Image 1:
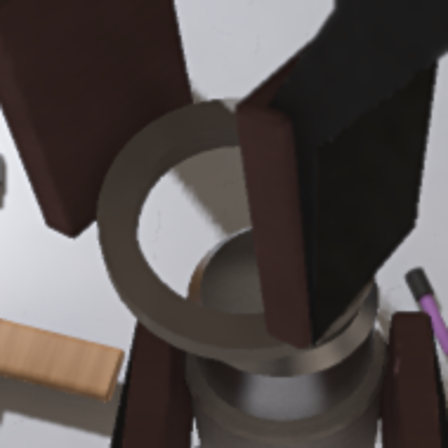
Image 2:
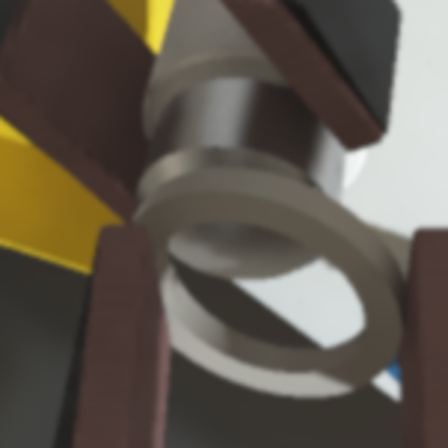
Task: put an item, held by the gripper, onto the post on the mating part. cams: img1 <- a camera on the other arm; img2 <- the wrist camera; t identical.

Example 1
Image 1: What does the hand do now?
Tilt the item's back end 4 degrees to the left and 11 degrees further from the camera, pivoting on its leading end. Shift the item 4.5 mm to the right and 3.0 mm nearer to the camera. Then push it straight on.
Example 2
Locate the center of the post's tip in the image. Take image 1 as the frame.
(282, 285)
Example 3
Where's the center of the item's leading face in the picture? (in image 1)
(243, 233)
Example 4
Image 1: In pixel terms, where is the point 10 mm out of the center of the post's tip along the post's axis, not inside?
(280, 234)
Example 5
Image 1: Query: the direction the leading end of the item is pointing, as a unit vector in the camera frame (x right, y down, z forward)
[-0.09, 0.36, 0.93]
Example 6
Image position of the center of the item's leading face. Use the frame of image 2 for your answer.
(269, 277)
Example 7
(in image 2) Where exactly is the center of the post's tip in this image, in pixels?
(234, 229)
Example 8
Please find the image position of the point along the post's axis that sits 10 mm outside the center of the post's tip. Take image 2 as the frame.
(221, 294)
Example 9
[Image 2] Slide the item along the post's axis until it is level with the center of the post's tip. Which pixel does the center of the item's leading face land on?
(278, 231)
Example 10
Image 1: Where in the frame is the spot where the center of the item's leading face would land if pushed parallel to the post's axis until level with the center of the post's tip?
(246, 270)
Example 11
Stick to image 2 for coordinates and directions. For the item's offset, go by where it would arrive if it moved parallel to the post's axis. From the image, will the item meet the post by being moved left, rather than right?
Yes
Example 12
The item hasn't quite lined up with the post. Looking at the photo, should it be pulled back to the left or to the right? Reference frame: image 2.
It should be pulled back to the left.
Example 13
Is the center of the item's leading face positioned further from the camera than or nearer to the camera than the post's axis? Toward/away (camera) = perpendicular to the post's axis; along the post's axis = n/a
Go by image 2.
Nearer
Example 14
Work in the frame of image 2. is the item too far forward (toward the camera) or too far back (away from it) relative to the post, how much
too far forward, 1.3 mm
